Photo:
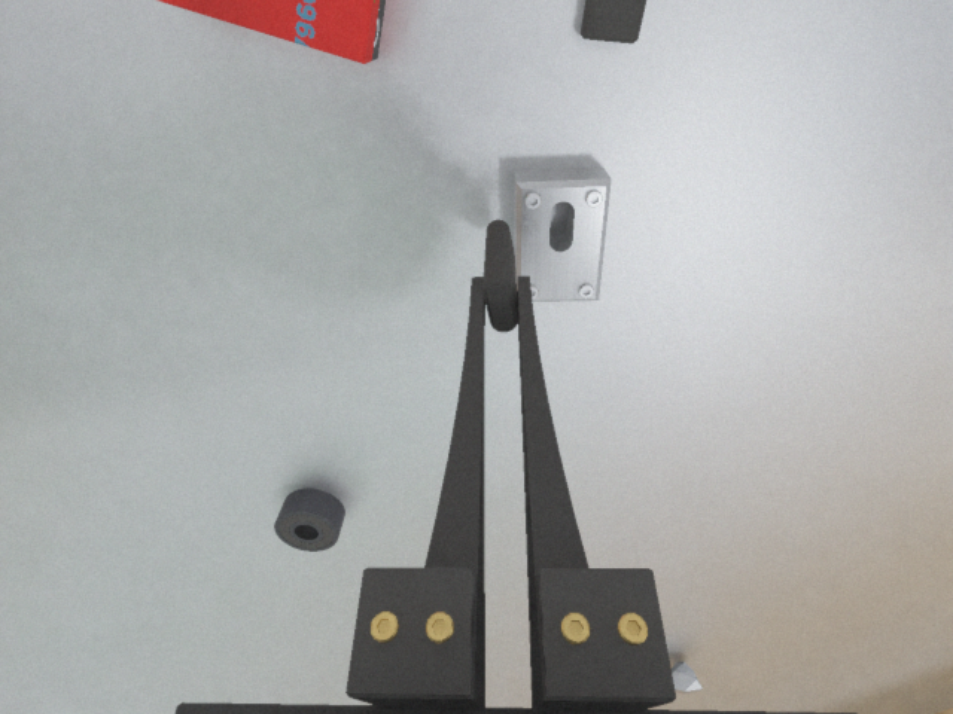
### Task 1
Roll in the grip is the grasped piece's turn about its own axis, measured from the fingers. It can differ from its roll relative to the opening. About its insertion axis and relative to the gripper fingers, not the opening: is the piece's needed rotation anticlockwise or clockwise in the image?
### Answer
clockwise
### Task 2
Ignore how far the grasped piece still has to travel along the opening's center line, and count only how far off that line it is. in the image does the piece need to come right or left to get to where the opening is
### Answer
right
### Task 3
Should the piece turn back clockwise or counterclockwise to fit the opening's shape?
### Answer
clockwise
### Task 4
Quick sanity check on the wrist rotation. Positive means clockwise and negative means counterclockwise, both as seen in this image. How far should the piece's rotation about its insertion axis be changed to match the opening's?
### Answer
10°
